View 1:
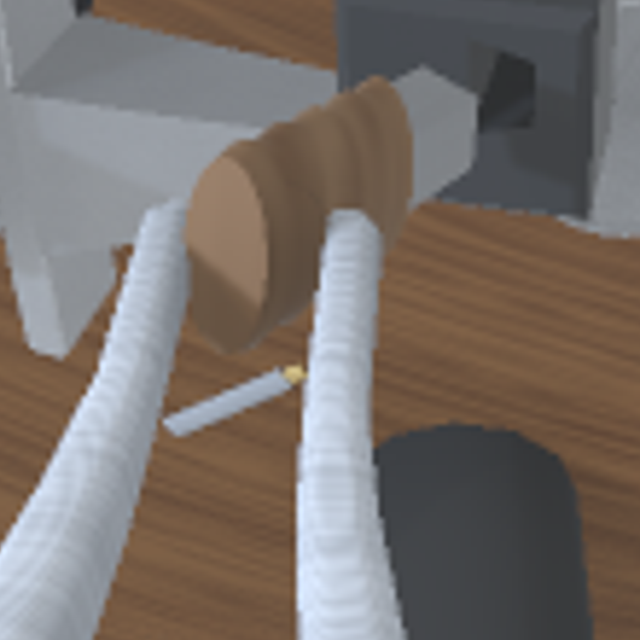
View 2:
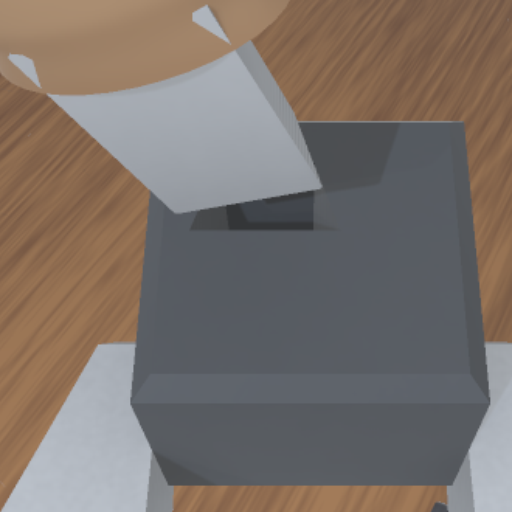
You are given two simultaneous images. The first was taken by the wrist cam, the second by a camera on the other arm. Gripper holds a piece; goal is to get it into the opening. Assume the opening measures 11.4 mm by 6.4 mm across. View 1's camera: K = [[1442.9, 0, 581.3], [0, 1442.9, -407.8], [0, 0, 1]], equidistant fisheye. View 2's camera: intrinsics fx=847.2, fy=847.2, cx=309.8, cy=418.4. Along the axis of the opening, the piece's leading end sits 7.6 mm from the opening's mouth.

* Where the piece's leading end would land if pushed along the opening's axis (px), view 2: [255, 232]
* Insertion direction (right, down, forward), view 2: [0.00, 0.40, 0.92]
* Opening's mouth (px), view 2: [265, 195]
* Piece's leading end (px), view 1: [448, 125]
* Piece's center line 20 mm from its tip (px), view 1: [344, 188]
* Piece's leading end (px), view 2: [248, 163]

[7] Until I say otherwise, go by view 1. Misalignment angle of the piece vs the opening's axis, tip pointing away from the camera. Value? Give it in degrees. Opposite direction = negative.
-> 13.6

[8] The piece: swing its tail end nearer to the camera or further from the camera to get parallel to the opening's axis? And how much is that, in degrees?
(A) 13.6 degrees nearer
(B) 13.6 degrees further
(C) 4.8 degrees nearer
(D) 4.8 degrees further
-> B
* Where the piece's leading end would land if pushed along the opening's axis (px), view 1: [466, 80]
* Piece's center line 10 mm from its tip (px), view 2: [182, 79]
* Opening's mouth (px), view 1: [501, 91]
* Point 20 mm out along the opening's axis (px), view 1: [455, 218]

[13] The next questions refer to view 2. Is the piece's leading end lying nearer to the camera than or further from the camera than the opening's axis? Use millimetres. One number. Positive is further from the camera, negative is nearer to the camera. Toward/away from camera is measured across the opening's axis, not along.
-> -3.3

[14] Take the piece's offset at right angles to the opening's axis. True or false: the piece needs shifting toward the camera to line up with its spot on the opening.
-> False
